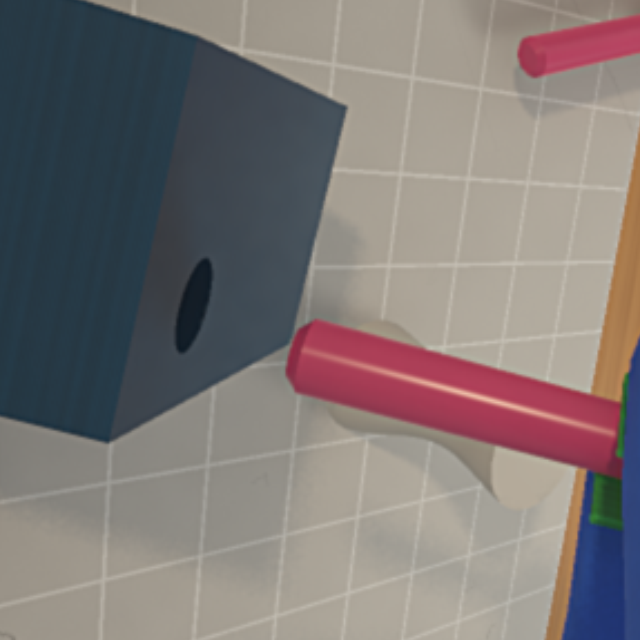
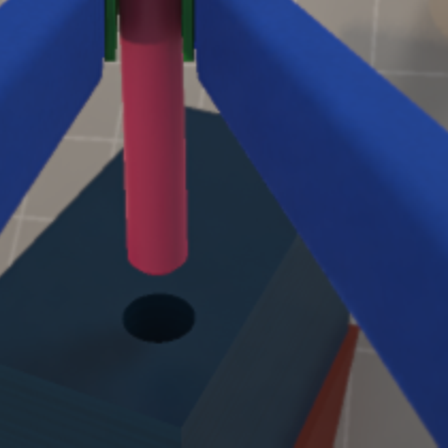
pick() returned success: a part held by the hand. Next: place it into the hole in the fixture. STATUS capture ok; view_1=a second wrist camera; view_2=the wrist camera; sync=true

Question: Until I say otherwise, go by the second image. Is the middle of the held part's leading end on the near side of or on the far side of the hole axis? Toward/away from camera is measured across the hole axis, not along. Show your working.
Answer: The second image: tip at (157, 262), hole at (158, 317)
The first image: tip at (294, 352), hole at (194, 305)
Let g be the gap along the axis, d the offset away from the second image's camera, and s the offset to the right in the second image
s ≈ 0.1 mm
In the second image it looks 7.2 mm out along the axis: 0.78 g + 0.62 d = 7.2
In the first image it looks 2.1 mm across the axis (down is positive): -0.6 d + 0.8 s = 2.1
Solving: g = 11.9 mm, d = -3.4 mm
So: near side
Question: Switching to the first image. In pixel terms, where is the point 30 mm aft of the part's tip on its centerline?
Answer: (559, 424)
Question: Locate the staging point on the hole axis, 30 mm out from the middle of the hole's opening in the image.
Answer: (463, 379)
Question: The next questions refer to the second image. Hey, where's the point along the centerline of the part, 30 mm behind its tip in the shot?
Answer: (152, 71)
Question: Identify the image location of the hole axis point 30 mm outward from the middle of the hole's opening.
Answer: (153, 136)
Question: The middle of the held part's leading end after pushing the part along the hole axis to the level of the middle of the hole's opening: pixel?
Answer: (159, 332)
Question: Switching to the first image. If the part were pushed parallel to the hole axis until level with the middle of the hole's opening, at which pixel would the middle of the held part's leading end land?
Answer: (182, 322)
